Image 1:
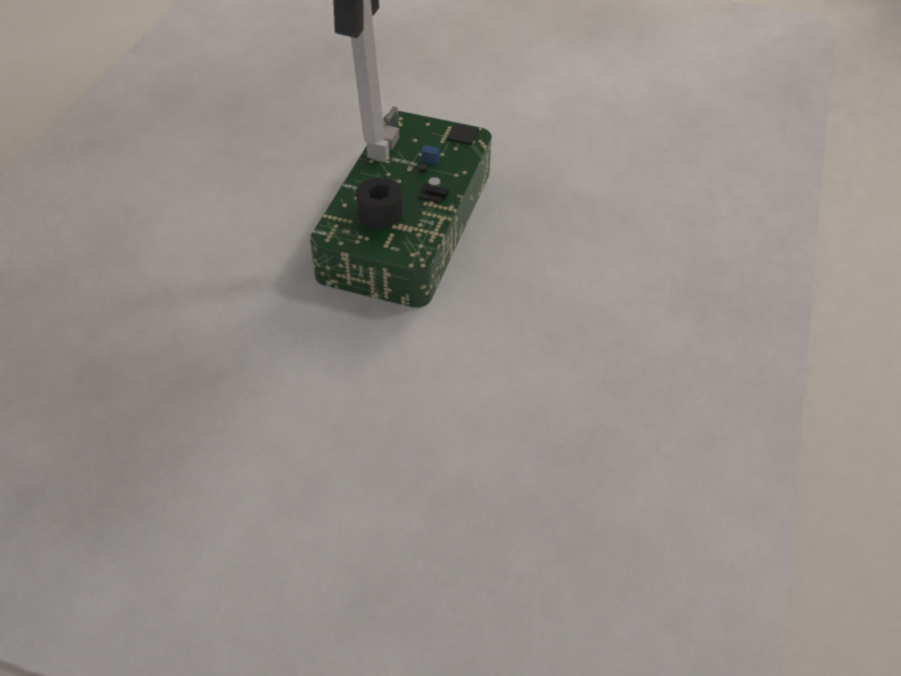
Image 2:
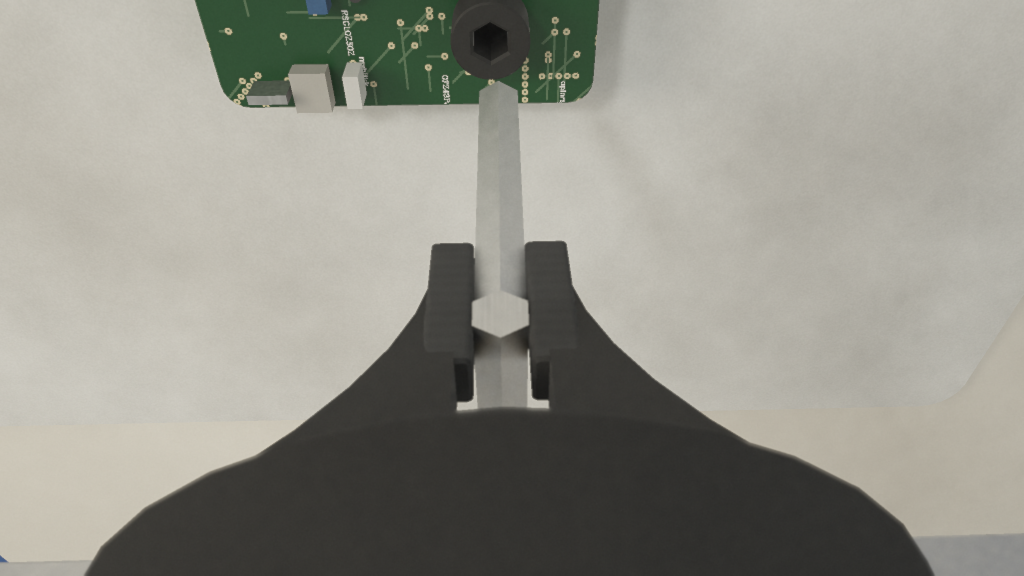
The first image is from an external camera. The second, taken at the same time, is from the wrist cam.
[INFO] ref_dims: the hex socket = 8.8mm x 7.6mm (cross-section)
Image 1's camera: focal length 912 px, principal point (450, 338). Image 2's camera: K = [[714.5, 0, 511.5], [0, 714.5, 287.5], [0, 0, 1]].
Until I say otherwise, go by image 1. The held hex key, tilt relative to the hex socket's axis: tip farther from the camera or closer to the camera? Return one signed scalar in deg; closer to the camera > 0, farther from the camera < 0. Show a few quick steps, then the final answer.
If it were straight, the held hex key would be seen about 54° from end-on
It's seen about 55° from end-on
Its back end leans 55 - 54 = 1° farther from the camera, so its tip points closer to the camera
So: 1
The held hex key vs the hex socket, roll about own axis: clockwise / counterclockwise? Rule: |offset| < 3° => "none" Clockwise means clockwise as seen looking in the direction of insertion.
none
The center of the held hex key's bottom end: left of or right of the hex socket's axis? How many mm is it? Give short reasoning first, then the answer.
Tip at (373, 137), hex socket at (378, 191)
Gap along the axis ≈ 25.5 mm
Pushed straight in, it lands at (377, 193)
Its miss has a component of 1.5 px left
Scale that way ≈ 2.67 px/mm
Offset = 1.5 / 2.67 = 0.6 mm
So: Left, 0.6 mm
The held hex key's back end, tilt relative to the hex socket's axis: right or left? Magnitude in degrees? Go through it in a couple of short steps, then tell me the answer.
Tip at (373, 137)
30 mm back along its center line: (365, 61)
If it were straight, that would be at (369, 62)
The difference has a component of 4.1 px left
At about 3.05 px/mm, that's 4.1 / 3.05 = 1.3 mm
Its back end leans asin(1.3 / 30) = 2° that way, so its tip points right
So: Left, 2°
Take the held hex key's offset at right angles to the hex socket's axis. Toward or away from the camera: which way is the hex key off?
Toward the camera
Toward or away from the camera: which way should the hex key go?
Away from the camera
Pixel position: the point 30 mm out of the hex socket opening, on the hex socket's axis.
(374, 124)
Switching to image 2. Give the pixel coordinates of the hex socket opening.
(490, 43)
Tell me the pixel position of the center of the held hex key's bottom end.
(498, 99)
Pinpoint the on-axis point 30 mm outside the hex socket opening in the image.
(490, 110)
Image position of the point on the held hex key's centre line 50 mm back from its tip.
(500, 283)
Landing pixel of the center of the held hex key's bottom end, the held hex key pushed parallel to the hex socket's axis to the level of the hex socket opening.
(497, 42)
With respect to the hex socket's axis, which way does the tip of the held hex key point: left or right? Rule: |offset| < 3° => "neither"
neither
